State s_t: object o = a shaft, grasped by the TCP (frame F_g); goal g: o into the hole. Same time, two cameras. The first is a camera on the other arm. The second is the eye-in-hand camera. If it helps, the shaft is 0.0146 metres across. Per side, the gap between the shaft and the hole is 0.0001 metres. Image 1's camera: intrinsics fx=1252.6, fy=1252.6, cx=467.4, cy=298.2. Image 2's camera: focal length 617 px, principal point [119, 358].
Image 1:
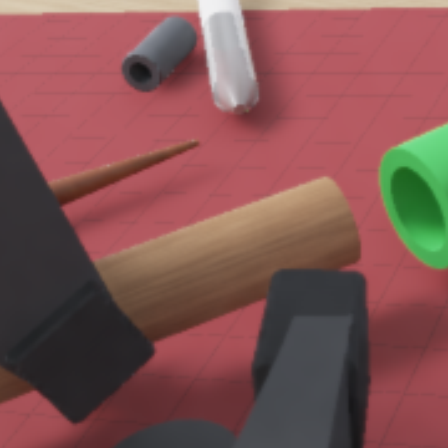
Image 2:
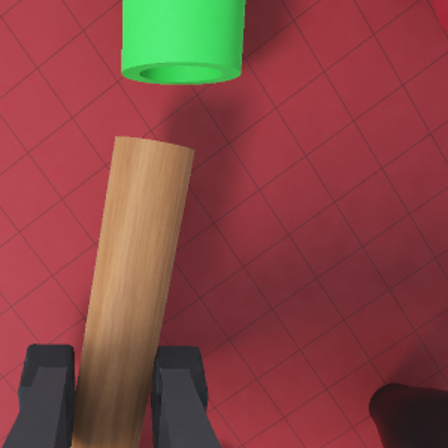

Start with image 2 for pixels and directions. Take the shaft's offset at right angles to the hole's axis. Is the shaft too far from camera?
No

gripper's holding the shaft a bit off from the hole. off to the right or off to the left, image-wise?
to the left

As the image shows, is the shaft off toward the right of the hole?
No

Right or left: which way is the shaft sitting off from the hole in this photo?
left

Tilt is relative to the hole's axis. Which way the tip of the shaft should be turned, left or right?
It should be turned to the left.

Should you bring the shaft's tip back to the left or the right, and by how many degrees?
The left, 9°

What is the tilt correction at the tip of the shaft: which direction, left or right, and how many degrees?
Left, 9°
